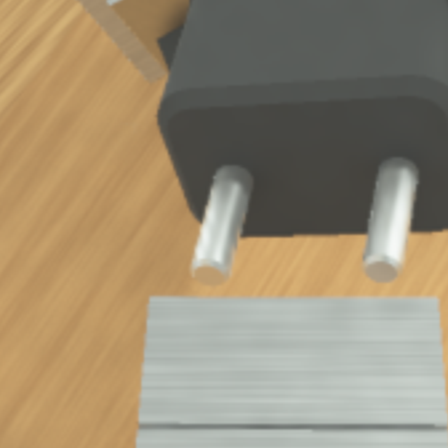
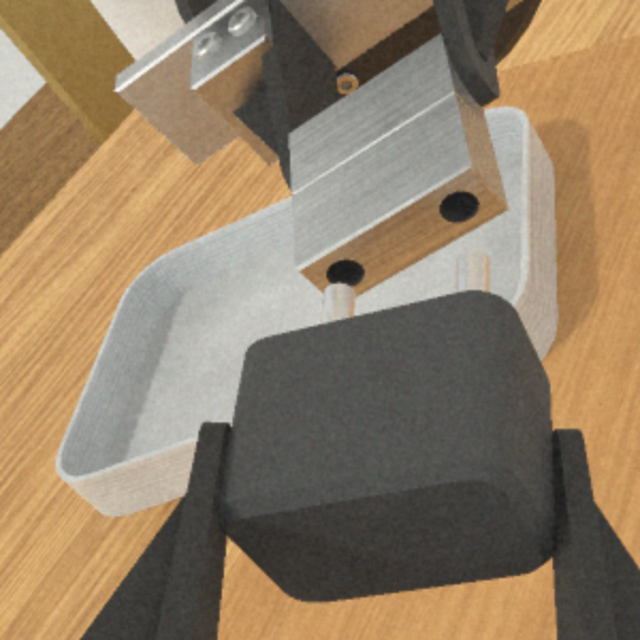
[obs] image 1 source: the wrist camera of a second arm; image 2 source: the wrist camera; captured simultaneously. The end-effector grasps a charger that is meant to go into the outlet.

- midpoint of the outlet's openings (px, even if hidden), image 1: (293, 327)
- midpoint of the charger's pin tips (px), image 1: (293, 274)
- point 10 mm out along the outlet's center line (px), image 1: (293, 256)
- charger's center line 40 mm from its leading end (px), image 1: (346, 29)
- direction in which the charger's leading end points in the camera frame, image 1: [-0.17, 0.82, -0.55]
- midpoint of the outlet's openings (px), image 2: (401, 241)
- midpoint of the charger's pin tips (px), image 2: (405, 275)
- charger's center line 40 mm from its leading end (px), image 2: (386, 540)
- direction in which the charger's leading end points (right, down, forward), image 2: [0.06, -0.78, 0.62]
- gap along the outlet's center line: 7.2 mm
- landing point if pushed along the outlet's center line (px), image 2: (399, 240)
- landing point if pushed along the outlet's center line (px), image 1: (293, 325)
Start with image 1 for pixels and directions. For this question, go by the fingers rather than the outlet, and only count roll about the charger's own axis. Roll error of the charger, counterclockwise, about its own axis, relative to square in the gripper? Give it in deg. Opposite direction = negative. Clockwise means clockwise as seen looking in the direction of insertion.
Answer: 23.2
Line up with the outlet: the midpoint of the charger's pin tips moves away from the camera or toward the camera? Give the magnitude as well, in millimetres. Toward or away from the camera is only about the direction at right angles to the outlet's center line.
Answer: away, 0.3 mm
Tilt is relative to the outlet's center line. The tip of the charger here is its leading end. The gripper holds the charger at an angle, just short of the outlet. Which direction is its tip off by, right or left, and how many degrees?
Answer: Left, 9.1 degrees
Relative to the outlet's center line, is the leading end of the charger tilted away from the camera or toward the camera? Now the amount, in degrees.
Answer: away, 2.1°
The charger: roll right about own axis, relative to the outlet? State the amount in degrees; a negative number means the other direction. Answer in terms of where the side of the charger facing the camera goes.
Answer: -12.2
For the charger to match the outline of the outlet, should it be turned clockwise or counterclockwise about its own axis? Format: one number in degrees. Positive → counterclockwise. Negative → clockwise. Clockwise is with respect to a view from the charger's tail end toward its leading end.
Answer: 12.2
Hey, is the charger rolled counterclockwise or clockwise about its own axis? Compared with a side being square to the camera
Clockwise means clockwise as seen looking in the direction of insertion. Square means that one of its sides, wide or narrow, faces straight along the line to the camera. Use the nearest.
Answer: clockwise
